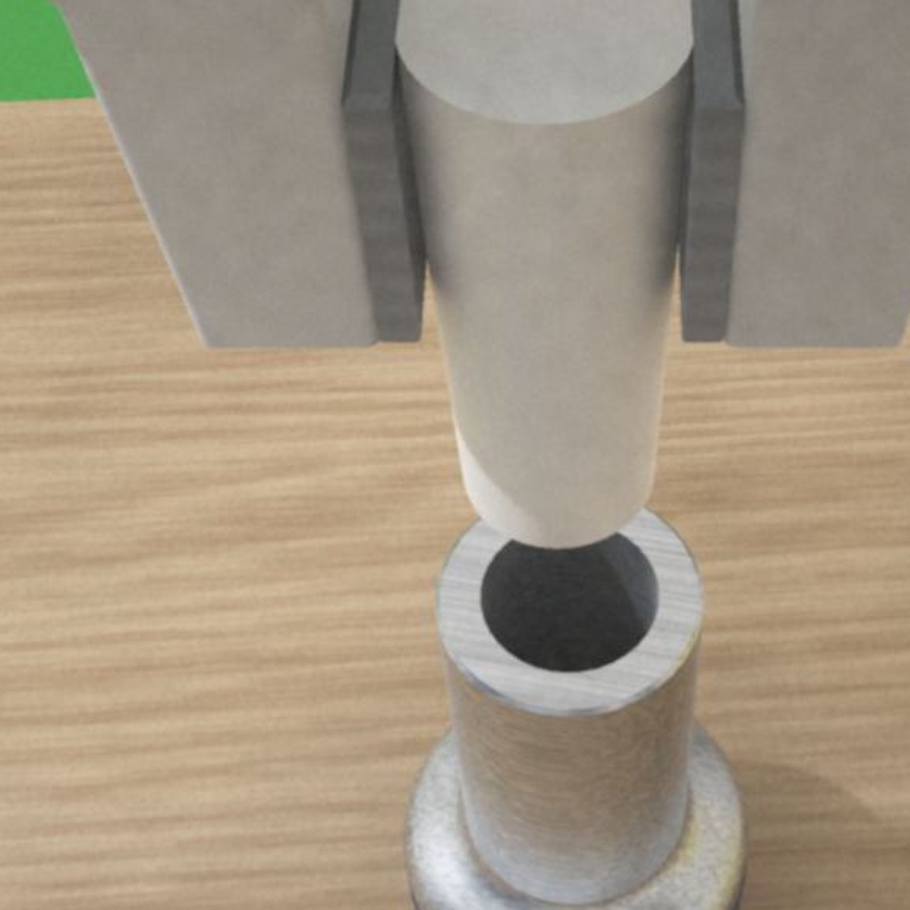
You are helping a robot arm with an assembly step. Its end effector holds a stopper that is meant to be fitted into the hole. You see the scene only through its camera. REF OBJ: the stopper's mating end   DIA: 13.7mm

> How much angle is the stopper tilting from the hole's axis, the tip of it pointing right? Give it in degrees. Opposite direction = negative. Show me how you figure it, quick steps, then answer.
Tip at (559, 469)
30 mm back along its center line: (548, 114)
If it were straight, that would be at (547, 121)
The difference has a component of 0.9 px right
At about 19.7 px/mm, that's 0.9 / 19.7 = 0.0 mm
Its top leans asin(0.0 / 30) = 0° that way
=> 0
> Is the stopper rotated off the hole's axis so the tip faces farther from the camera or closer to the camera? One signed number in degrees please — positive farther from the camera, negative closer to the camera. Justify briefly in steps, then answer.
Tip at (559, 469)
30 mm back along its center line: (548, 114)
If it were straight, that would be at (547, 121)
The difference has a component of 6.6 px farther from the camera
At about 13.71 px/mm, that's 6.6 / 13.71 = 0.5 mm
Its top leans asin(0.5 / 30) = 1° that way, so its tip points closer to the camera
=> -1
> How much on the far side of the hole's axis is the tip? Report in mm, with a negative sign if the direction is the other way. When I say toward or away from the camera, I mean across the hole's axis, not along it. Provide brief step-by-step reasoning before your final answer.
Tip at (559, 469), hole at (569, 594)
Gap along the axis ≈ 23.2 mm
Pushed straight in, it lands at (565, 649)
Its miss has a component of 54.7 px closer to the camera
Scale that way ≈ 11.17 px/mm
Offset = 54.7 / 11.17 = 4.9 mm
=> -4.9
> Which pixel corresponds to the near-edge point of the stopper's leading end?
(561, 548)
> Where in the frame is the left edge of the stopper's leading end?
(463, 472)
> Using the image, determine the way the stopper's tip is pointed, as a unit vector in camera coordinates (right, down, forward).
[0.00, 0.57, 0.82]
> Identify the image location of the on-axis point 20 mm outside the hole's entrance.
(565, 439)
